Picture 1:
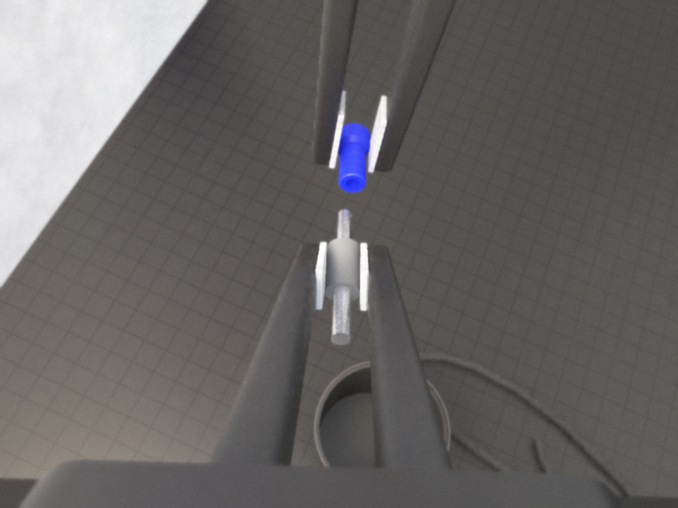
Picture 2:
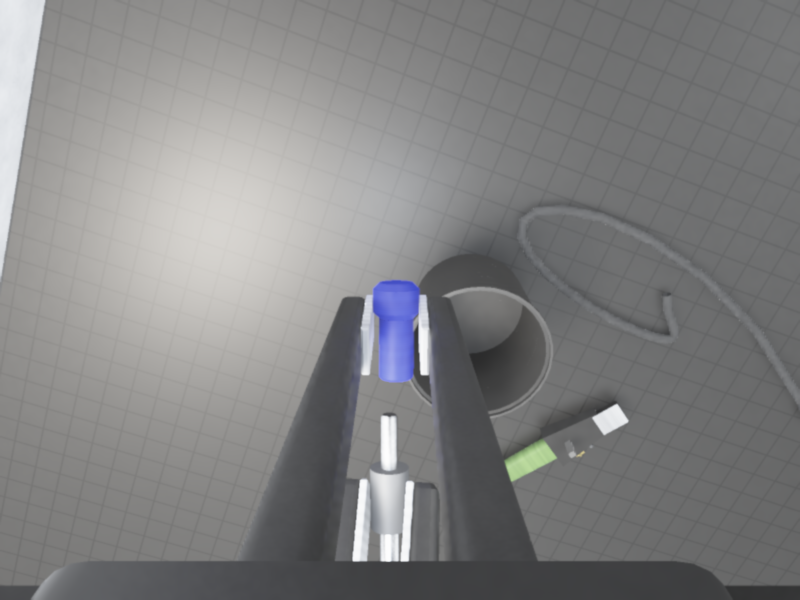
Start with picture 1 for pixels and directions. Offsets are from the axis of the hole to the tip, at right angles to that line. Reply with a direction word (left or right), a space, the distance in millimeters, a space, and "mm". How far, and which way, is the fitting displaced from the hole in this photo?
left 2.1 mm
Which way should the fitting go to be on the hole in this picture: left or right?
right
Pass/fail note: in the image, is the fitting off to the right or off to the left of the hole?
Off to the left
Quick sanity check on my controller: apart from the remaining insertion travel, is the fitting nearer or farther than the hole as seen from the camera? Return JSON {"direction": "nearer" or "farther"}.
{"direction": "farther"}
